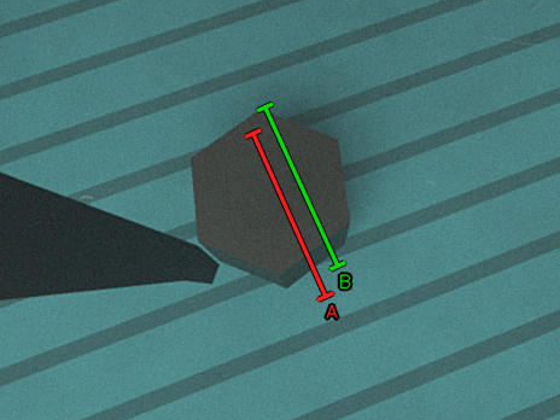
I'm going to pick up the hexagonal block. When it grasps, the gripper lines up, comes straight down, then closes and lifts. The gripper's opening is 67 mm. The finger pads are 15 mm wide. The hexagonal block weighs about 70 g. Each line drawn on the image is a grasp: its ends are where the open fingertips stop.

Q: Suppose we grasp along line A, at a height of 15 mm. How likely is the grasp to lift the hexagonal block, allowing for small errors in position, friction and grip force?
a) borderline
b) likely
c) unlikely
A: b
